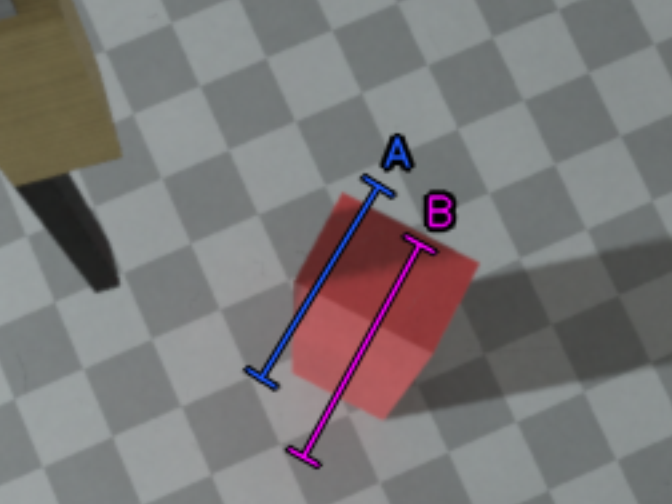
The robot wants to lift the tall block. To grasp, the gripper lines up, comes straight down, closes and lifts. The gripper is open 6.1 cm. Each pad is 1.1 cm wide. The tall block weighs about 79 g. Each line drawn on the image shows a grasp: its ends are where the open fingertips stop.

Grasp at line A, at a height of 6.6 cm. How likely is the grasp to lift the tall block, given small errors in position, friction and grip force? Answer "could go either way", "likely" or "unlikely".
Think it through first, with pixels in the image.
Open fingertips: [261, 378] and [378, 186]
Way in: clear.
The fingers overlap it by 4.7 cm from their tips.
Width at the pads: 2.3 cm
Once gripped, the pads press on it head-on.
Weight: about 79 g
Center of mass: [366, 329], 1.6 cm horizontally from the middle of where it's gripped
The pads can hold that.
Answer: likely
